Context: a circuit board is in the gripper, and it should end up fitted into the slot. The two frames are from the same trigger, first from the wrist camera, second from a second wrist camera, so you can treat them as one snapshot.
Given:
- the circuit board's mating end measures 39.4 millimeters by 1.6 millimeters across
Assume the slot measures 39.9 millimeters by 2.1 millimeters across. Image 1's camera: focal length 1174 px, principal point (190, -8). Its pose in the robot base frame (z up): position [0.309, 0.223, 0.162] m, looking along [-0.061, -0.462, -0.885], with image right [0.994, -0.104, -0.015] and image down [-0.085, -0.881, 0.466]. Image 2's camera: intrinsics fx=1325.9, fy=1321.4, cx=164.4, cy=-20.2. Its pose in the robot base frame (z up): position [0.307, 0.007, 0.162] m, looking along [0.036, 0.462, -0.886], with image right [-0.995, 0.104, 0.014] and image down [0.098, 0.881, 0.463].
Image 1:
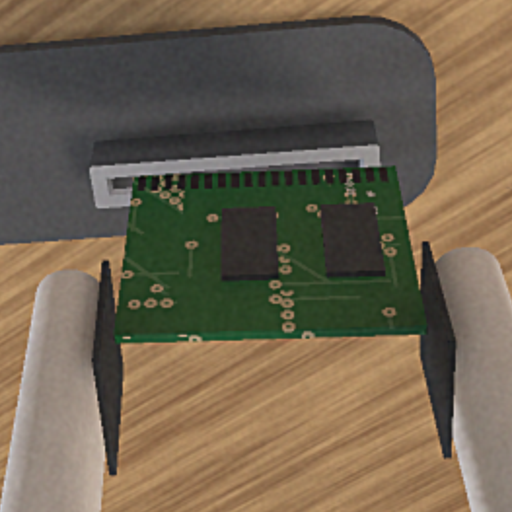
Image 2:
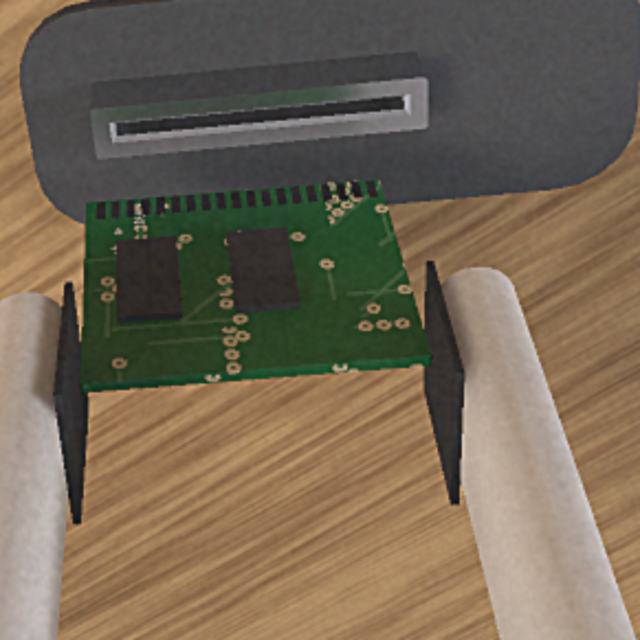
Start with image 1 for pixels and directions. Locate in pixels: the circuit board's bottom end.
(263, 174)

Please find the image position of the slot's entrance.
(235, 177)

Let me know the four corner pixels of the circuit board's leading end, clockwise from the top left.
(134, 175), (394, 165), (394, 173), (135, 183)

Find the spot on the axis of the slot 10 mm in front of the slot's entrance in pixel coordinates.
(236, 217)

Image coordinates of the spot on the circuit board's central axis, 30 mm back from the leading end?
(268, 315)

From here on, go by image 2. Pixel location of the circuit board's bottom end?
(232, 194)

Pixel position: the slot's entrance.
(259, 118)

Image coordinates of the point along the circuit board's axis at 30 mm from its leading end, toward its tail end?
(253, 353)

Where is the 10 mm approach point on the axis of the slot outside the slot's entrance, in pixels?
(265, 161)

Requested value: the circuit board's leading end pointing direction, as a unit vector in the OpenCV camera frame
[-0.03, -0.46, 0.89]

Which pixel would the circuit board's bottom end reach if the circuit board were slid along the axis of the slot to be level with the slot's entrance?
(229, 159)

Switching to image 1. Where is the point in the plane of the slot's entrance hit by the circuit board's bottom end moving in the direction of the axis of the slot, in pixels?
(261, 142)

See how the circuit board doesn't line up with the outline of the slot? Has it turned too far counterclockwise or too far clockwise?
clockwise

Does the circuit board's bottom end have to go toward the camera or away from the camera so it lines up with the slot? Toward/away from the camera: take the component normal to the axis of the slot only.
away

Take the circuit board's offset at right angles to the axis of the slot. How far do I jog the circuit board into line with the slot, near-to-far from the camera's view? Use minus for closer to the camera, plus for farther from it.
+6.5 mm

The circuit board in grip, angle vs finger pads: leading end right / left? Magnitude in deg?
right, 2°
